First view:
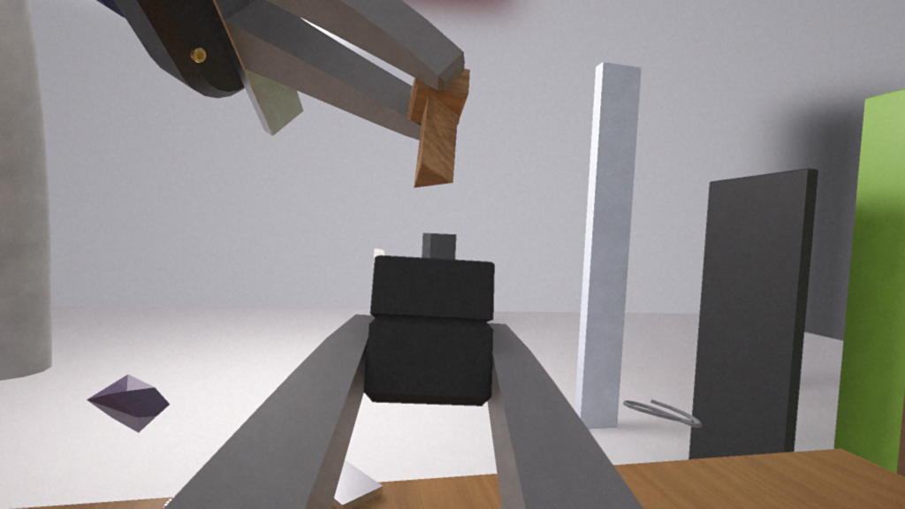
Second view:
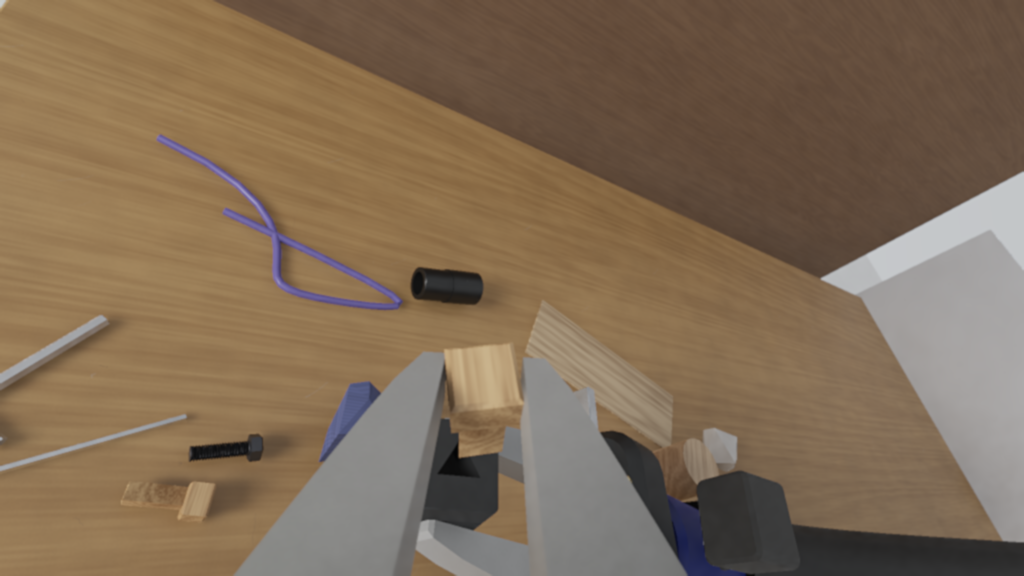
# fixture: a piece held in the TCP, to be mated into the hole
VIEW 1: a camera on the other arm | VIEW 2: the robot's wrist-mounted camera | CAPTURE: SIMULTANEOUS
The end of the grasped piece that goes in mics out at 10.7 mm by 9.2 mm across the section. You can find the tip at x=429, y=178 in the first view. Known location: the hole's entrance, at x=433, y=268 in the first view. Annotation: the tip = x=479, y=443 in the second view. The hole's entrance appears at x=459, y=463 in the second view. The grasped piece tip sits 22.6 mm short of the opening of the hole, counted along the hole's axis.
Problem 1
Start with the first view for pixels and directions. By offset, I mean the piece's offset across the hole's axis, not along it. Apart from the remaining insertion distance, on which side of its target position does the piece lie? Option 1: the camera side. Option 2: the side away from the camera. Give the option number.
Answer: 2

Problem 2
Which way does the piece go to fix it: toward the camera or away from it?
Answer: Toward the camera, 0.7 mm.

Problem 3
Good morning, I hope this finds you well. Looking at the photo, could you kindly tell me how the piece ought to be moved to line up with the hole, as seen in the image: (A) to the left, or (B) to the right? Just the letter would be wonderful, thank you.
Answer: B

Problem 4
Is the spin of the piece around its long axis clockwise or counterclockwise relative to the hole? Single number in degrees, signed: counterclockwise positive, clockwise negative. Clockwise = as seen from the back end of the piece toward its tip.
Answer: 8.2

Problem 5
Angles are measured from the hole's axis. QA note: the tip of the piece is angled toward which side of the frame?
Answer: Left

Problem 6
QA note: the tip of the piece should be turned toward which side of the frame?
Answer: Right

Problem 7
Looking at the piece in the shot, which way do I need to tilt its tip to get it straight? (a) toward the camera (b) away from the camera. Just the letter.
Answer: b

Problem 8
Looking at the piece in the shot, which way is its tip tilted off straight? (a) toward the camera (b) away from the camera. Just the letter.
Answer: a
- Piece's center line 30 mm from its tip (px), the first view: x=437, y=92
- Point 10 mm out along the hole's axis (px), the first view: x=435, y=227
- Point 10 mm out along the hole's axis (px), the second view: x=468, y=451
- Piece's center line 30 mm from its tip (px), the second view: x=482, y=384
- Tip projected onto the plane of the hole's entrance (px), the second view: x=456, y=470
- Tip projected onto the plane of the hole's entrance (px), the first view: x=424, y=268

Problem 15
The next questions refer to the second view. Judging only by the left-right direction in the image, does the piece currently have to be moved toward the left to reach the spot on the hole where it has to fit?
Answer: No

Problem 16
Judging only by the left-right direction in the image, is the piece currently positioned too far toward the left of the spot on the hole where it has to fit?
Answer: Yes
